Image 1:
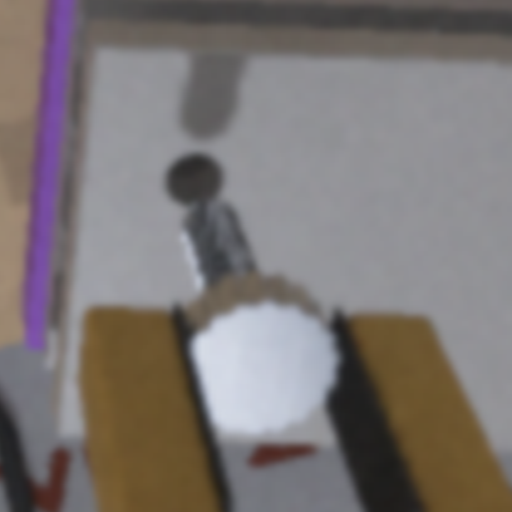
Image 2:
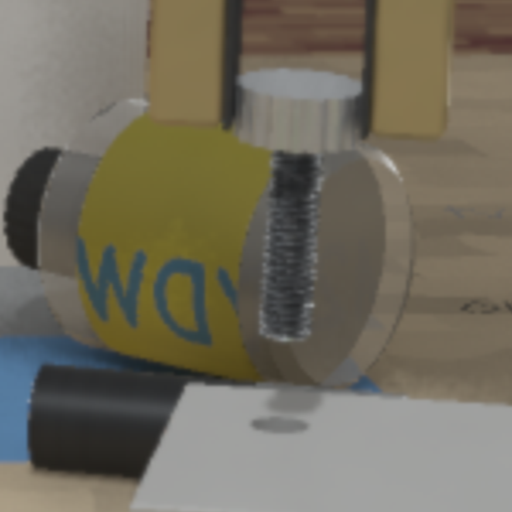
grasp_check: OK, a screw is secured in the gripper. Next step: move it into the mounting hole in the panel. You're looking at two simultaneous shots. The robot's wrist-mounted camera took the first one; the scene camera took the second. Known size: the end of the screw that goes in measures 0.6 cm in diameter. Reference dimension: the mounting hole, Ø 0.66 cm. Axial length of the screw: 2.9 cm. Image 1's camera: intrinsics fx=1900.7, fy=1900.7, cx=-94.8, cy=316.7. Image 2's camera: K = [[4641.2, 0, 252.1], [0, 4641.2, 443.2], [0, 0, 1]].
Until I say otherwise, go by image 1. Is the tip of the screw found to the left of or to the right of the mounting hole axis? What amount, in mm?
Right, 0.2 mm
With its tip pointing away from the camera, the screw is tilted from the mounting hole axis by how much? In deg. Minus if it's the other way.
-2.1
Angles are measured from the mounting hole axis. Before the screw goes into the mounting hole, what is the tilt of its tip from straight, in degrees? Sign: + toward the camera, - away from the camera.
+2.1°
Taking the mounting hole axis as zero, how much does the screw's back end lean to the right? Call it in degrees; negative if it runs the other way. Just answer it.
+0.7
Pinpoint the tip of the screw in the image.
[209, 221]
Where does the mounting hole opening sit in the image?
[194, 180]
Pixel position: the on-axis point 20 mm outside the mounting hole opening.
[221, 265]
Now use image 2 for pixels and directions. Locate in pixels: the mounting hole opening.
[279, 425]
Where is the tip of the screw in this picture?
[284, 334]
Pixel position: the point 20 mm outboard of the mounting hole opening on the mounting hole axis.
[287, 252]
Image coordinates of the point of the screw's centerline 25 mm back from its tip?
[299, 116]
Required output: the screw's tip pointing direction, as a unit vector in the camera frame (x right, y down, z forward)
[-0.06, 0.95, 0.31]
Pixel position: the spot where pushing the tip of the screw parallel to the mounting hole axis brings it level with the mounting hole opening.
[280, 424]
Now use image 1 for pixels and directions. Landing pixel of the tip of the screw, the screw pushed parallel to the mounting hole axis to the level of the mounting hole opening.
[195, 178]
